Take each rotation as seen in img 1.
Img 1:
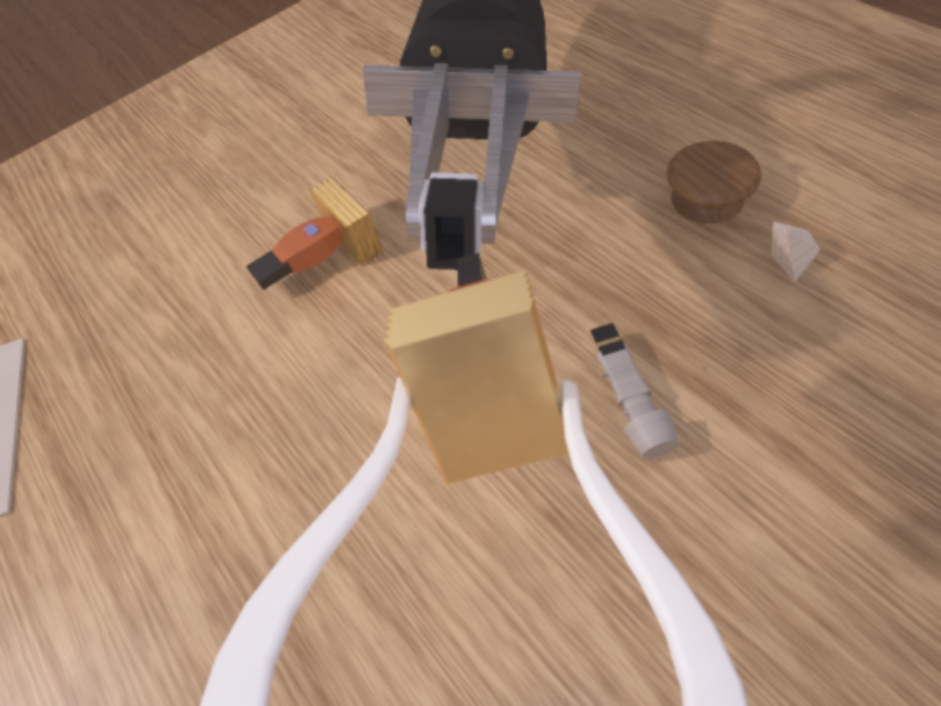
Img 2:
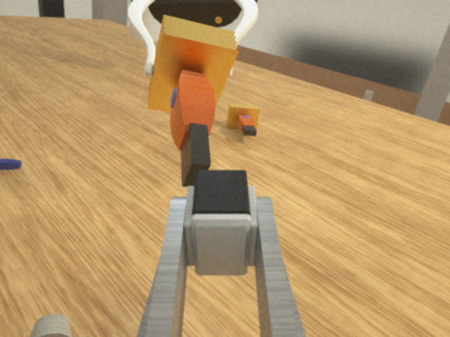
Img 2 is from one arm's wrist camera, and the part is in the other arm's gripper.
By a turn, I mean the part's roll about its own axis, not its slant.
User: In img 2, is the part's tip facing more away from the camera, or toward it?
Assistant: toward

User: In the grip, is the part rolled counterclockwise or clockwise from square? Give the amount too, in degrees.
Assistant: 18° counterclockwise
